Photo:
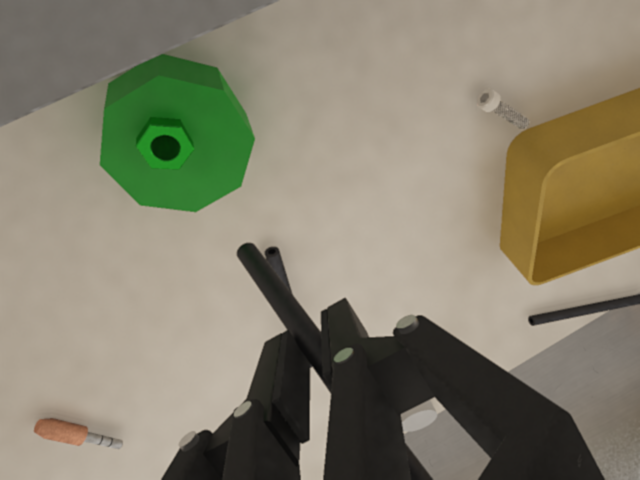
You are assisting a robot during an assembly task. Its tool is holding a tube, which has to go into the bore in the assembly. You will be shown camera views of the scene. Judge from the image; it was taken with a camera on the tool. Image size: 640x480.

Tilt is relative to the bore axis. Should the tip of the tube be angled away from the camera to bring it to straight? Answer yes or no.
no
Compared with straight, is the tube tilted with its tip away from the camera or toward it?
It's tilted with its tip away from the camera.
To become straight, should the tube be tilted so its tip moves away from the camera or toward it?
It should be tilted so its tip moves toward the camera.
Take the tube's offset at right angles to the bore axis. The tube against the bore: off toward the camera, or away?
away
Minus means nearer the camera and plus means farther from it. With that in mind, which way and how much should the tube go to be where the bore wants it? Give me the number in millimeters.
-34.6 mm
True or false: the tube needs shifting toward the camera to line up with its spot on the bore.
True
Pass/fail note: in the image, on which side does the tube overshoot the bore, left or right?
Right
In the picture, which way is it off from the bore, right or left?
right
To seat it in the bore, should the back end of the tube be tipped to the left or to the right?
left
